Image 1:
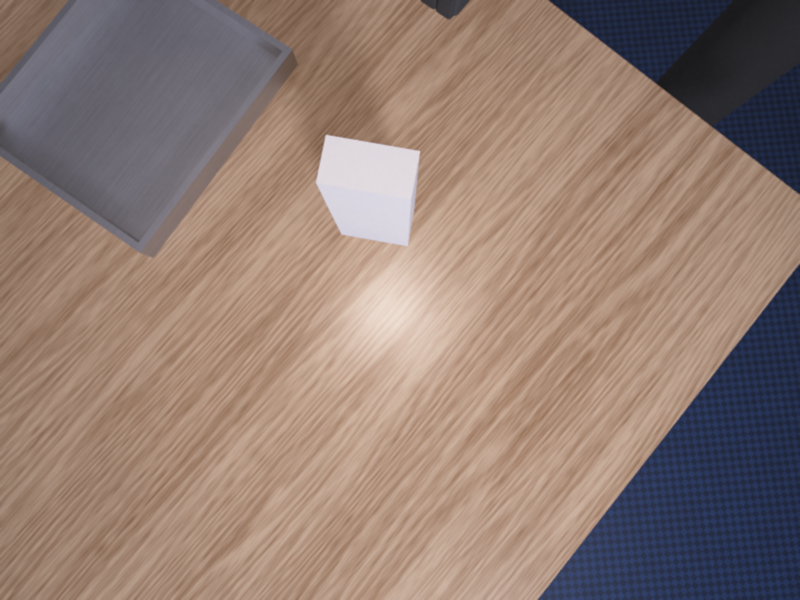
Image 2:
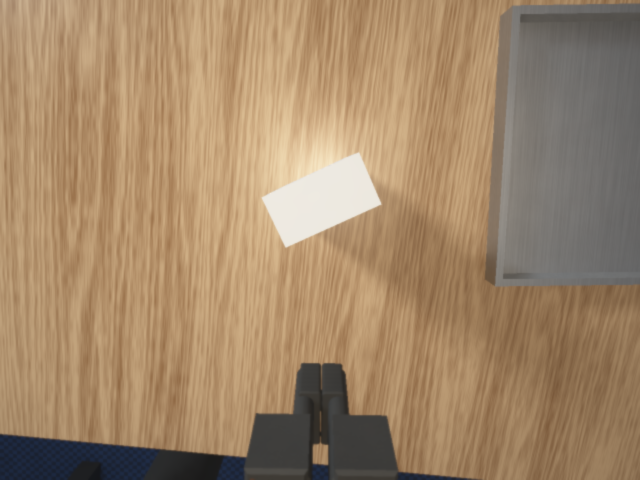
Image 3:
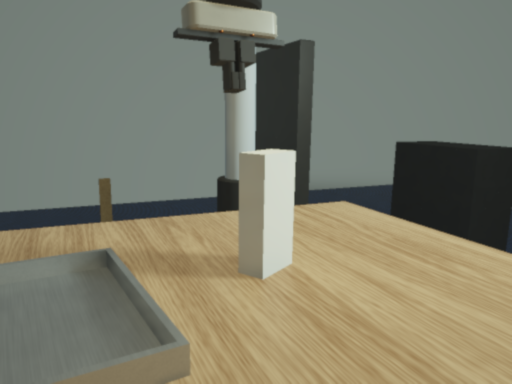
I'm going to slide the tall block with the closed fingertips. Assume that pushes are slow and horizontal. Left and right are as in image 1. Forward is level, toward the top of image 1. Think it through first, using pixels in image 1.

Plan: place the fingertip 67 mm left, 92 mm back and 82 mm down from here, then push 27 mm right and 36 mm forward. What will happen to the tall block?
Center of mass: (373, 200)
Path: (321, 246) to (367, 187)
The push is 84 mm up, and the edge of the base is 16 mm past the center of mass.
Tipping takes table friction over about 0.2, and most tables have more.
Answer: It starts to tip over.
